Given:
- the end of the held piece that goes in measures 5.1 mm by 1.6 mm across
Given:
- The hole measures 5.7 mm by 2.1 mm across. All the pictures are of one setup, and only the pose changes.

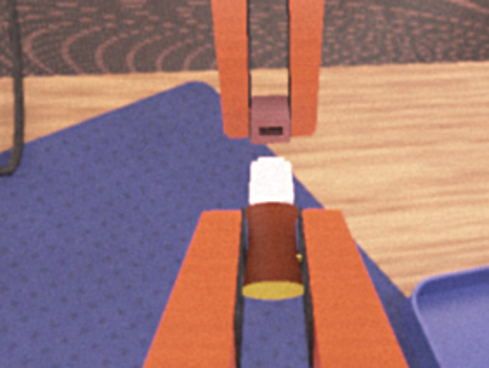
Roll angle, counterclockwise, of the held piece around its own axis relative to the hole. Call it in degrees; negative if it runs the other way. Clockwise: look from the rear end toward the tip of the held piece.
0
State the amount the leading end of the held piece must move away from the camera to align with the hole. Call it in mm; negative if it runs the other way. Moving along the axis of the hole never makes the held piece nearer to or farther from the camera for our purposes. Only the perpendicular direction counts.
0
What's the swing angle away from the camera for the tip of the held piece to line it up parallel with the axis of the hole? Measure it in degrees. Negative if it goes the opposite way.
0
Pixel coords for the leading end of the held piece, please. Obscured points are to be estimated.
(270, 161)
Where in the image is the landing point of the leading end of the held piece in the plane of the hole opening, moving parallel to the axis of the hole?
(270, 131)
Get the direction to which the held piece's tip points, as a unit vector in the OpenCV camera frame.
[-0.02, -0.44, 0.90]

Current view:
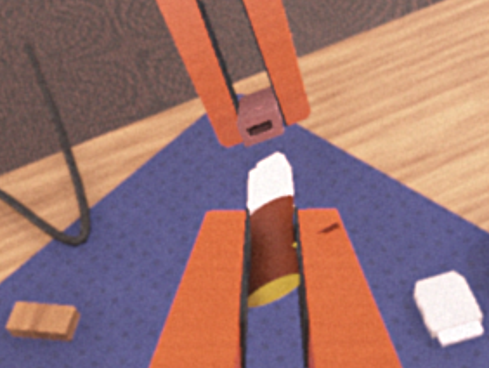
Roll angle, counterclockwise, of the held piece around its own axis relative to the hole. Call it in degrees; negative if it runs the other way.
+10
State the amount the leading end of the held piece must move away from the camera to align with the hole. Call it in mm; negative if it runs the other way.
-2
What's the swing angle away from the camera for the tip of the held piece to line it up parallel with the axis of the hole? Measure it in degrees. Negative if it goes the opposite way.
0
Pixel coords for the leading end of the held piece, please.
(269, 161)
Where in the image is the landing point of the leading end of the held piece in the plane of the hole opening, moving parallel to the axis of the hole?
(269, 139)
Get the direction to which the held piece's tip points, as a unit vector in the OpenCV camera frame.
[-0.03, -0.44, 0.90]

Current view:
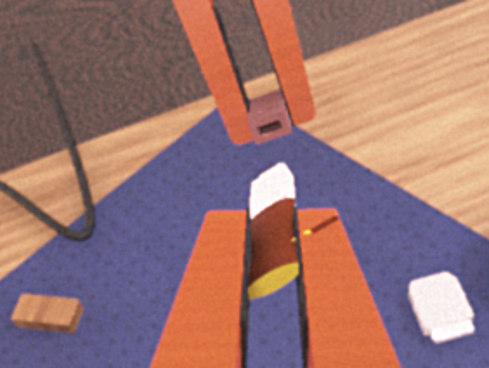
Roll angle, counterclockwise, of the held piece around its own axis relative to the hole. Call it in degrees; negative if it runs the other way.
+13
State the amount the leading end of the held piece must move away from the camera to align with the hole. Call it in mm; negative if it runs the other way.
-1
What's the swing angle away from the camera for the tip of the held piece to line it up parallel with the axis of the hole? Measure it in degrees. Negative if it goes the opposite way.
-4
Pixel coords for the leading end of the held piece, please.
(272, 172)
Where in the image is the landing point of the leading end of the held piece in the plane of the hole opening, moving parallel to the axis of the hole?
(271, 132)
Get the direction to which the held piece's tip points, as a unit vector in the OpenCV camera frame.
[-0.02, -0.38, 0.93]

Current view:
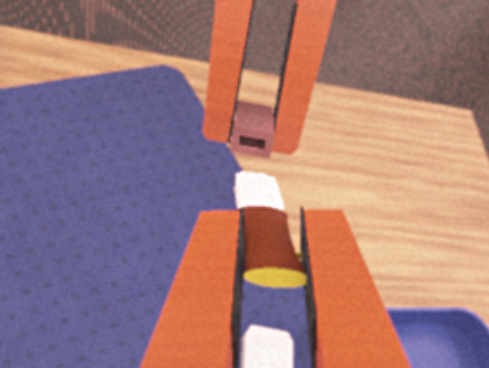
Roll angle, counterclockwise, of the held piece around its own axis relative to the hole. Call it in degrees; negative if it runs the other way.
+4
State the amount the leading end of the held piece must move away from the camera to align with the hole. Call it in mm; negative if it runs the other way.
-3
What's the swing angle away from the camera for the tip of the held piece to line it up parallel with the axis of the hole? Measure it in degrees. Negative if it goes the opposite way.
-6
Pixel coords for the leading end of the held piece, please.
(252, 176)
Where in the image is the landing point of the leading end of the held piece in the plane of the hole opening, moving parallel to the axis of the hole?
(253, 156)
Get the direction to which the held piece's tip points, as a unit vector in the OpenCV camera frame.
[-0.10, -0.35, 0.93]

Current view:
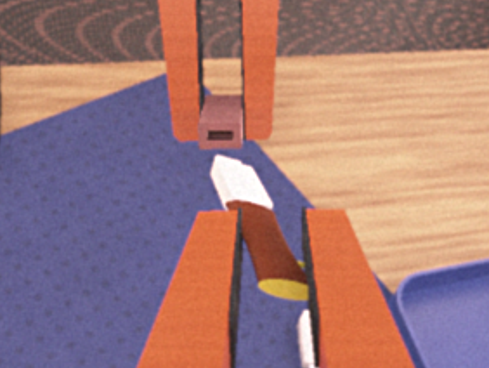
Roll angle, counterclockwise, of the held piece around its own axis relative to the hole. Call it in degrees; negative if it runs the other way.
-20
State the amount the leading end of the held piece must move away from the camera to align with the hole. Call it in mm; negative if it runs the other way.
-2
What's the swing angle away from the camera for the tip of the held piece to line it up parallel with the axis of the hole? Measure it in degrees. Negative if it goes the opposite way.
-3
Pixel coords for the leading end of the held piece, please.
(227, 161)
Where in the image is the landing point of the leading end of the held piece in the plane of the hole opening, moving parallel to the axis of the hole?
(229, 145)
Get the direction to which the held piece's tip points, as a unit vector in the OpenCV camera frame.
[-0.23, -0.44, 0.87]

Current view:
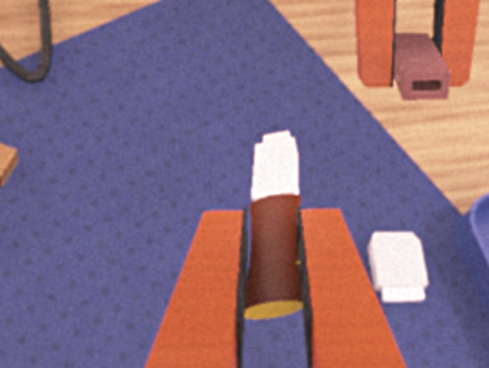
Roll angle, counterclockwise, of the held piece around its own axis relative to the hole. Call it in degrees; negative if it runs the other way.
+12
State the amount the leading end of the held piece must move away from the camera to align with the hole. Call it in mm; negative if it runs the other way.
-2
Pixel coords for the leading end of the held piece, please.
(276, 136)
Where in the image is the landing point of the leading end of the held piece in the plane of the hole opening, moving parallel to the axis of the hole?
(276, 132)
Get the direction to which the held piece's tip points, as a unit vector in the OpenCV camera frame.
[0.00, -0.58, 0.82]

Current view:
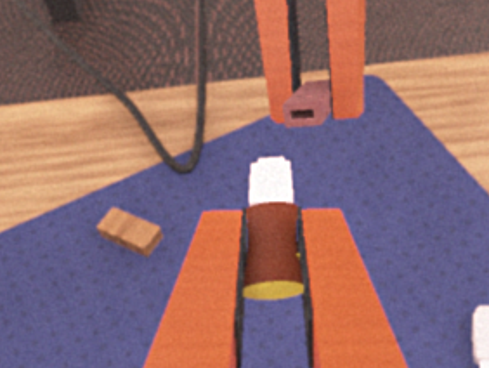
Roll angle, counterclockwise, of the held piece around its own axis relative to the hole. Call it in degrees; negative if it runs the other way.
-4
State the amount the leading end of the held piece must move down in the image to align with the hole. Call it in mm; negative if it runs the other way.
-1
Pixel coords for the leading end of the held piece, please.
(270, 161)
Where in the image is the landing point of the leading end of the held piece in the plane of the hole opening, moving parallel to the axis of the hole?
(304, 120)
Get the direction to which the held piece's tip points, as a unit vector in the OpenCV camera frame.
[-0.02, -0.44, 0.90]

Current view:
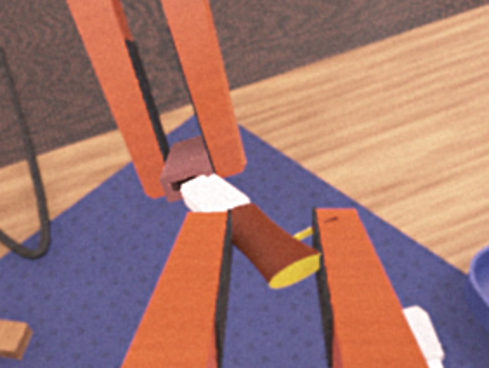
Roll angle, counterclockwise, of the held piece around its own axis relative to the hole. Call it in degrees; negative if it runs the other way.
+1
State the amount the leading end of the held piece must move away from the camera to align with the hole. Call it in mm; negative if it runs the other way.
+2
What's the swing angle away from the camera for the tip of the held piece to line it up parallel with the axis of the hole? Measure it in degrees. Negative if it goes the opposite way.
-13
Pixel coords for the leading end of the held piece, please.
(193, 183)
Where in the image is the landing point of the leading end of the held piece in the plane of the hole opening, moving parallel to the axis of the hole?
(194, 180)
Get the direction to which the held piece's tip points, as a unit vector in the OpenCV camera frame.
[-0.38, -0.31, 0.87]
